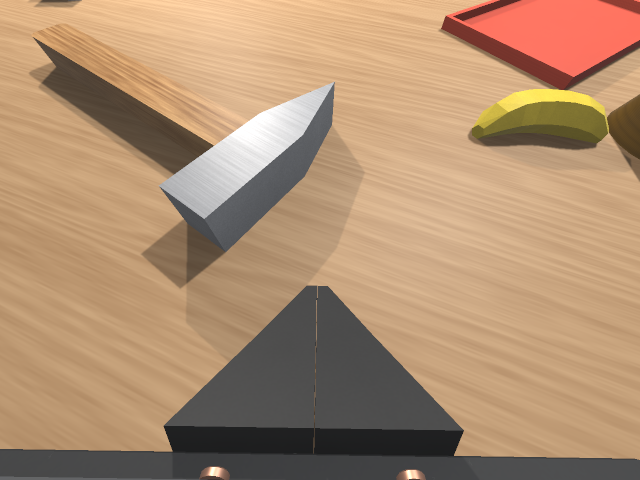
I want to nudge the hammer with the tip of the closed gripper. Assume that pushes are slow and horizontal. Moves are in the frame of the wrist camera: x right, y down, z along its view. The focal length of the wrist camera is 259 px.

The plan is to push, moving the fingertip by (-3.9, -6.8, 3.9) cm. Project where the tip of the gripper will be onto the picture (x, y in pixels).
(250, 165)

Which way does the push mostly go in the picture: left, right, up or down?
up

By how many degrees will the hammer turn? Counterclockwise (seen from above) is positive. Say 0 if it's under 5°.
0

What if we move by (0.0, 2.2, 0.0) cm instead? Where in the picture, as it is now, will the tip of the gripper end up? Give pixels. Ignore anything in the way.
(317, 344)
